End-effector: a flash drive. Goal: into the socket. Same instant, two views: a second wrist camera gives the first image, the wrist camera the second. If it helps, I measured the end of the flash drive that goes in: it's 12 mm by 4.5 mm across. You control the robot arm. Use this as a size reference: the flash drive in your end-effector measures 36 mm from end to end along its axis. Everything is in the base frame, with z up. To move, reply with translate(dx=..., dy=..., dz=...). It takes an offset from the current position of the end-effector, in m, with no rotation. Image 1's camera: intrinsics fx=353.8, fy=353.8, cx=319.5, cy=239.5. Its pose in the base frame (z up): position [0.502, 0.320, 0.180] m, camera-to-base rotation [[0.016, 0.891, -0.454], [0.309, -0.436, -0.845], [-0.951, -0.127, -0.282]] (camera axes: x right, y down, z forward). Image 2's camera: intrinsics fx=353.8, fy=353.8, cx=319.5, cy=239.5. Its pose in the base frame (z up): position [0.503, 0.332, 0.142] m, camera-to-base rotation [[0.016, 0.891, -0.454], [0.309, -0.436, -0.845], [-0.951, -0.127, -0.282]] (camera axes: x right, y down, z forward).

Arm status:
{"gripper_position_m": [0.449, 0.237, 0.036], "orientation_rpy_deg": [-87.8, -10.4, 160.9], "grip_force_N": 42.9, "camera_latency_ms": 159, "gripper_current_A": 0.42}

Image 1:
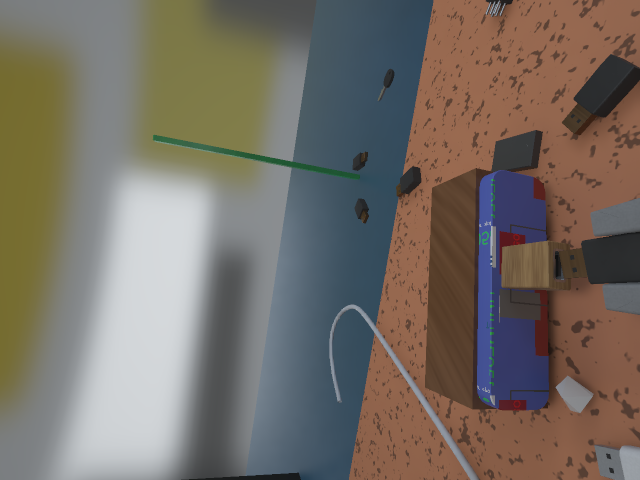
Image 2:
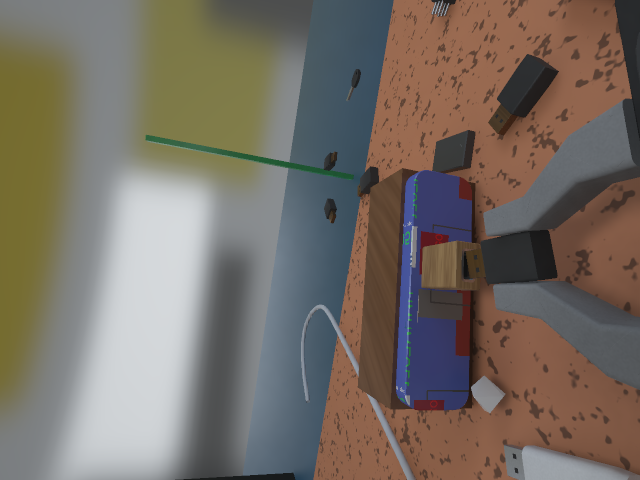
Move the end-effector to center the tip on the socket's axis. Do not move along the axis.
translate(dx=0.000, dy=0.000, dz=-0.001)
